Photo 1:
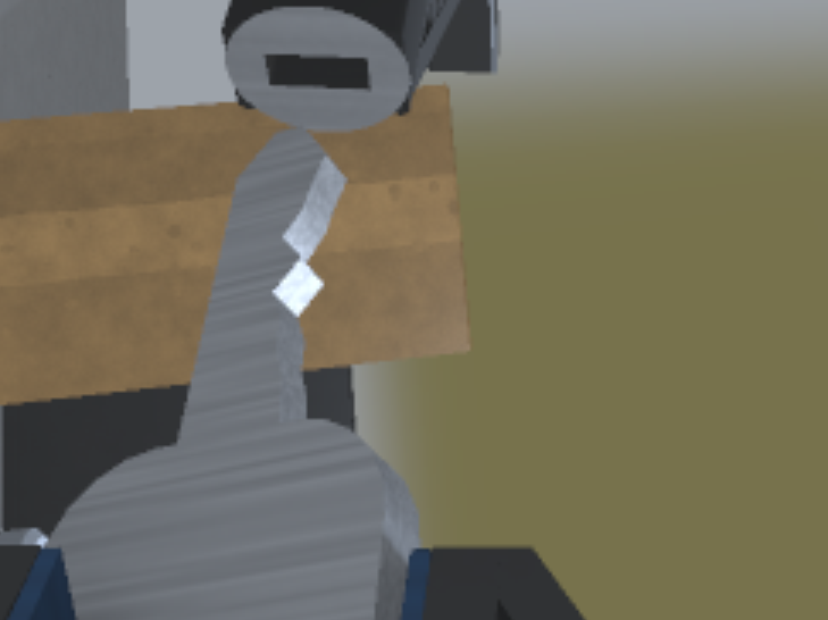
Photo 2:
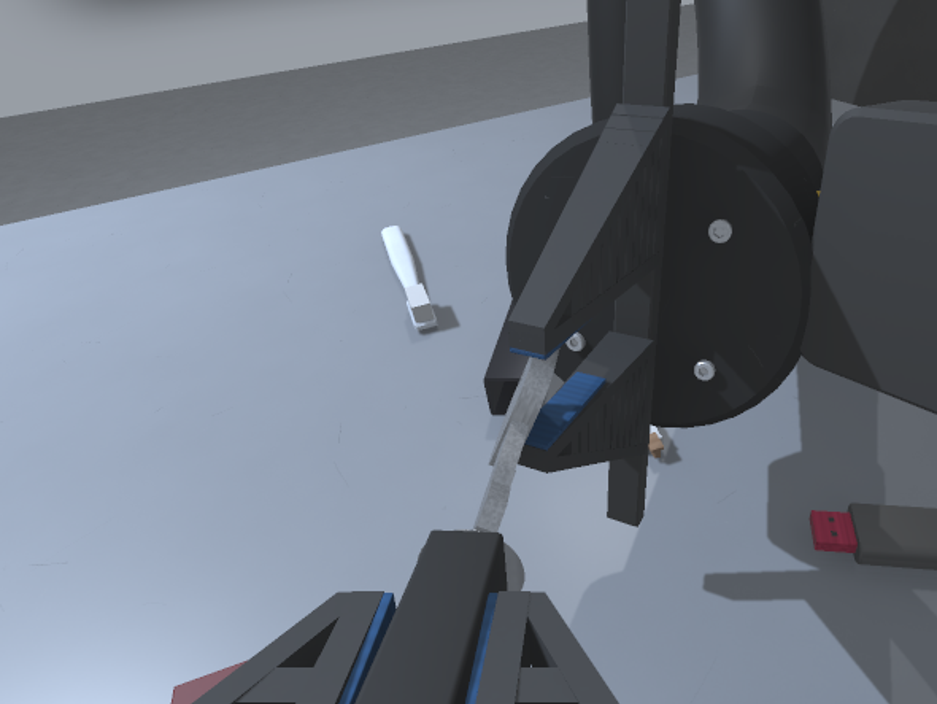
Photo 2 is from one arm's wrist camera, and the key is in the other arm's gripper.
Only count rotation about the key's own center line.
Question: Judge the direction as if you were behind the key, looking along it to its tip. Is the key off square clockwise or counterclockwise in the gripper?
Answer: counterclockwise

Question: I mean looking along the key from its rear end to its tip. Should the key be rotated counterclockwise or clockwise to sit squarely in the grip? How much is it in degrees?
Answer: clockwise, 22°
